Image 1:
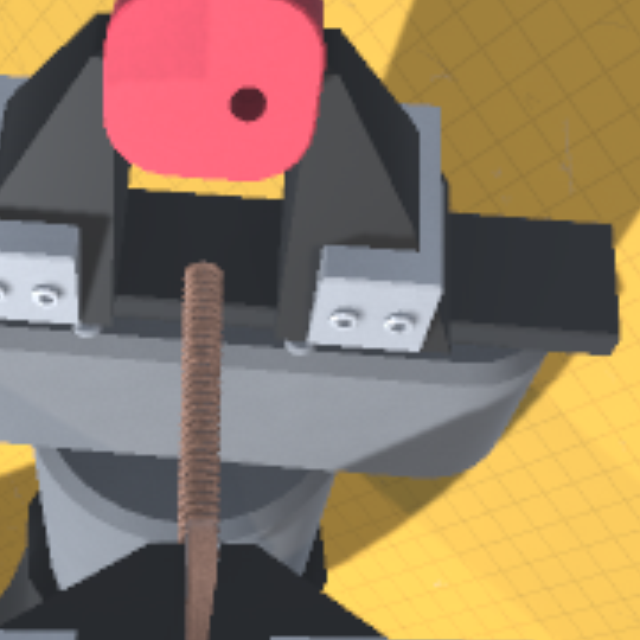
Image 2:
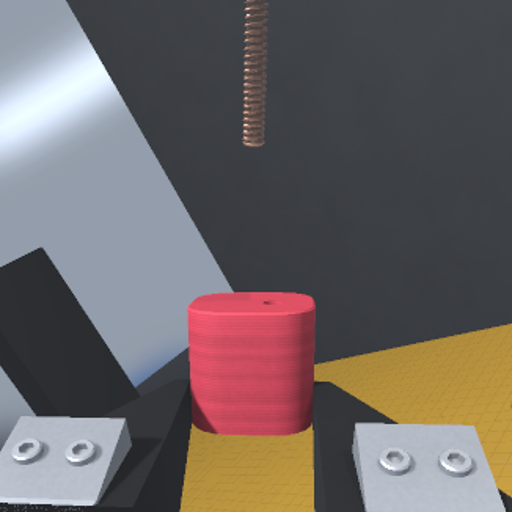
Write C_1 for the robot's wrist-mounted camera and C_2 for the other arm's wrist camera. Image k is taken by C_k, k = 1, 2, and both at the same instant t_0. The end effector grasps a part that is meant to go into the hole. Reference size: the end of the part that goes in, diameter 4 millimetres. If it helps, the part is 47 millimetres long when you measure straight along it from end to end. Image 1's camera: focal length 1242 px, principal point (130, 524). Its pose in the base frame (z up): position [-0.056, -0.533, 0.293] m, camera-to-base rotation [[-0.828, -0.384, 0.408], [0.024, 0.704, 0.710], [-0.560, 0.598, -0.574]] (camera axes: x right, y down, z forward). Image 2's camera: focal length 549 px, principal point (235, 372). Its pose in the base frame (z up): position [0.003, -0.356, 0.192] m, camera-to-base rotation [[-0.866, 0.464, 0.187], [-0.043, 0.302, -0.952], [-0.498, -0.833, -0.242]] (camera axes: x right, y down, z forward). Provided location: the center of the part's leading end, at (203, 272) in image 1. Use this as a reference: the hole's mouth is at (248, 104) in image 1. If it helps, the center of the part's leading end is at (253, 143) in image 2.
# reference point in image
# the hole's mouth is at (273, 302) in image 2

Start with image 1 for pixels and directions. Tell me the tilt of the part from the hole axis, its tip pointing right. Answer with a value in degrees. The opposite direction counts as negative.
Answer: -3
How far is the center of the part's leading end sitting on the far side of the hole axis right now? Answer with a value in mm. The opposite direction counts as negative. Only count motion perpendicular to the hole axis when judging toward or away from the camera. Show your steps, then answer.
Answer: Image 1: tip at (203, 272), hole at (248, 104)
Image 2: tip at (253, 143), hole at (273, 302)
Let g be the gap along the axis, d the offset away from image 1's camera, and s the offset to the right in image 1
s ≈ -3.6 mm
In image 1 it looks 16.4 mm out along the axis: 0.45 g + 0.89 d + 0.02 s = 16.4
In image 2 it looks 27.9 mm out along the axis: 0.98 g - 0.18 d = 27.9
Solving: g = 29.2 mm, d = 3.8 mm
Answer: 3.8
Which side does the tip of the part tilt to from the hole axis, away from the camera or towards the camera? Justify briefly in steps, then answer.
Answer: If it were straight, the part would be seen about 34° from end-on
It's seen about 54° from end-on
Its rear end leans 54 - 34 = 20° away from the camera, so its tip points towards the camera
Answer: Towards
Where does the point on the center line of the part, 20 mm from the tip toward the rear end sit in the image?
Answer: (200, 445)
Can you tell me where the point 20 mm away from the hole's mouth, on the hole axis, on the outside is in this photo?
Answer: (243, 194)
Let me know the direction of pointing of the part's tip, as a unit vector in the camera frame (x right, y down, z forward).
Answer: [0.04, -0.91, 0.41]
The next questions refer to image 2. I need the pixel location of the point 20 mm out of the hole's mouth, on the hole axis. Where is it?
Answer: (273, 197)
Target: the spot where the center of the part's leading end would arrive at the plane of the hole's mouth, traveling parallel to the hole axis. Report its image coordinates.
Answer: (255, 306)
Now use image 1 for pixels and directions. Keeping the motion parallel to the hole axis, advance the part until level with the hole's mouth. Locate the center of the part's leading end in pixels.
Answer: (215, 133)
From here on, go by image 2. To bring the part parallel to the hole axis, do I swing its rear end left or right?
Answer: Left
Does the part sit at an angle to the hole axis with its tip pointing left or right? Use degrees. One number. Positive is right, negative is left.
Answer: -2
